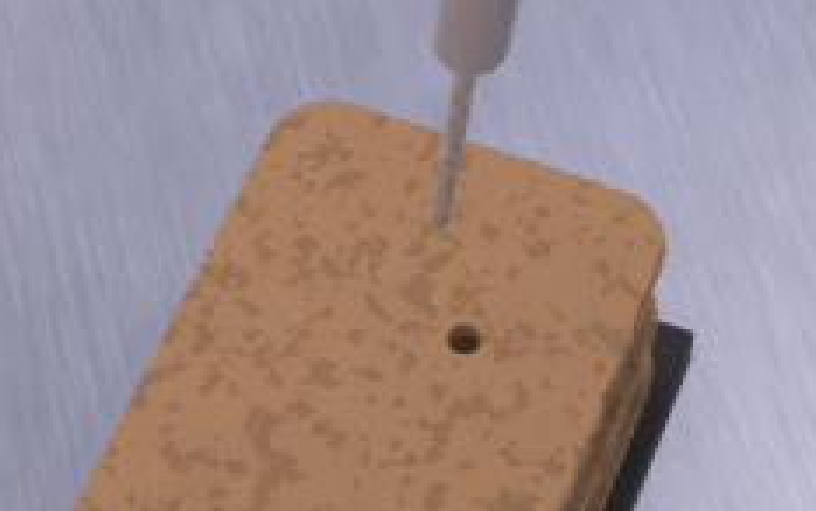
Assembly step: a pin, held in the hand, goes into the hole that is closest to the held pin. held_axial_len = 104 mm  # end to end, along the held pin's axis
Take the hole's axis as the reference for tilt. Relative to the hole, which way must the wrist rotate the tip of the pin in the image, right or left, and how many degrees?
Right, 5 degrees
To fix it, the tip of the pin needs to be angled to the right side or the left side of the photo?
It needs to be angled to the right side.
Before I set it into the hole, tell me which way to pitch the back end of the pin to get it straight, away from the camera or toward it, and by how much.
Away from the camera by 10°
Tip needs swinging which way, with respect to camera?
Toward the camera.
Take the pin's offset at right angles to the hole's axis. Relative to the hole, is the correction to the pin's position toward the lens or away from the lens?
Toward the lens
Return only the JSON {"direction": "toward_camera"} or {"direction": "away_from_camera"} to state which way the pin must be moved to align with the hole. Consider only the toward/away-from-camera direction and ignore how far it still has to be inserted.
{"direction": "toward_camera"}
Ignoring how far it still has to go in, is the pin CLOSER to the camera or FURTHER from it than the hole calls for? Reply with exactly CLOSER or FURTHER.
FURTHER
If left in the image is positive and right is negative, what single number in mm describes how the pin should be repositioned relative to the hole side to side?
-2.0 mm
